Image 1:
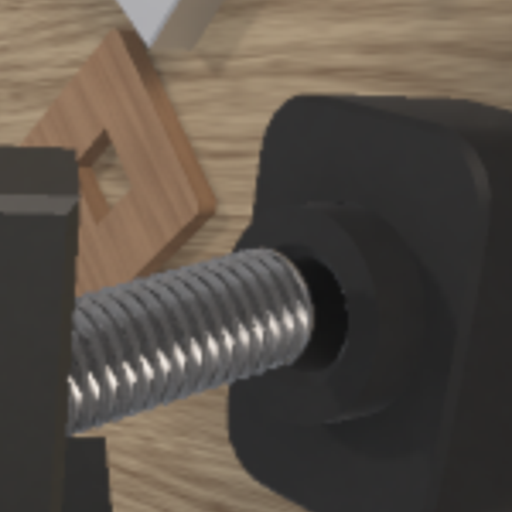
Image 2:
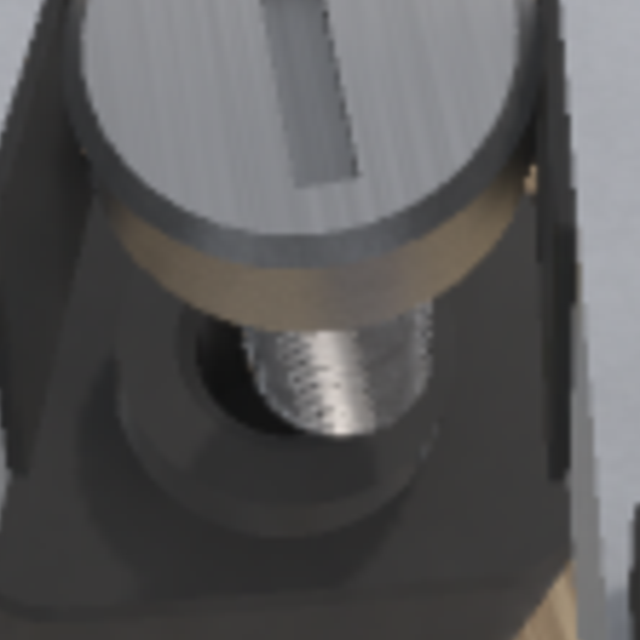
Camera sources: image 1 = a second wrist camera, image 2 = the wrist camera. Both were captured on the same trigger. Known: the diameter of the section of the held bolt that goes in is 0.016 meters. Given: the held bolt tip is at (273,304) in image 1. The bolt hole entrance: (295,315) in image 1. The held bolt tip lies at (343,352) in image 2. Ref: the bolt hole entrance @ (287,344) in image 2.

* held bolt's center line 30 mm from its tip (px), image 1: (90,360)
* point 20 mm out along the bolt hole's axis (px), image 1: (186,329)
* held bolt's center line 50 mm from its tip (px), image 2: (309,111)
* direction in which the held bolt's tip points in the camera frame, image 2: [0.00, 0.43, 0.90]
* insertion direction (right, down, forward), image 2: [-0.14, 0.45, 0.88]
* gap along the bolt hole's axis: 9.5 mm
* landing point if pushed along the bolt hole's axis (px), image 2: (333,389)
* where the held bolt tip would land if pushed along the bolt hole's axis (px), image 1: (322,299)
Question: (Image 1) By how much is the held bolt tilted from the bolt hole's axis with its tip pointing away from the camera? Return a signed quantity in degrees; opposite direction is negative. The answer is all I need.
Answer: -2
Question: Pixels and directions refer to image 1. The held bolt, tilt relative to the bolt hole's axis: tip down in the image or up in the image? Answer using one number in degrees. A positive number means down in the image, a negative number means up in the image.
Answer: -8
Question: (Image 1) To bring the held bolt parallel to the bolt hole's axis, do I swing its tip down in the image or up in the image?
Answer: down
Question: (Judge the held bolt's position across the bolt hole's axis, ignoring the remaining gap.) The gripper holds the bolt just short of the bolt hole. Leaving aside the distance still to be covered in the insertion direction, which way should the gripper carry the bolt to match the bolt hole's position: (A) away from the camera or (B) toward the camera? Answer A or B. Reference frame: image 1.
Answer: A
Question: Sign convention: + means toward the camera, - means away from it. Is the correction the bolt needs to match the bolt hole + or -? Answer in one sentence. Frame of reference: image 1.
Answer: The correction is -.
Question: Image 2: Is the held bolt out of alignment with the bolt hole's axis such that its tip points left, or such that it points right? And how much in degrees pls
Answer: right, 7°
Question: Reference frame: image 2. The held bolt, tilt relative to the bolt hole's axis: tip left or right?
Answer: right
